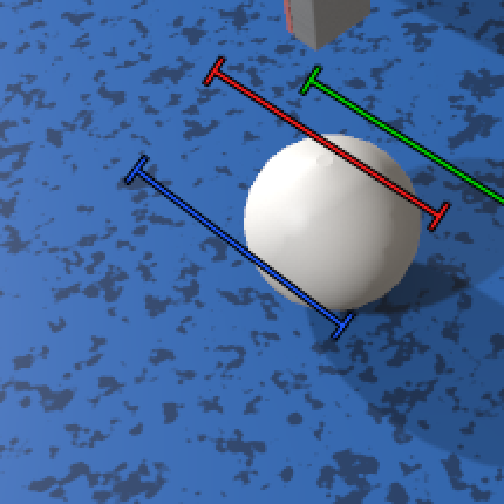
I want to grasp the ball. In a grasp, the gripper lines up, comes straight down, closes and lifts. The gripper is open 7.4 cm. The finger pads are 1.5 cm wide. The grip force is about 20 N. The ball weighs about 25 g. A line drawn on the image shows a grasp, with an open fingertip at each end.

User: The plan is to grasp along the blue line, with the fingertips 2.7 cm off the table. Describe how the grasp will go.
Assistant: A finger catches its edge, and pushes it aside.
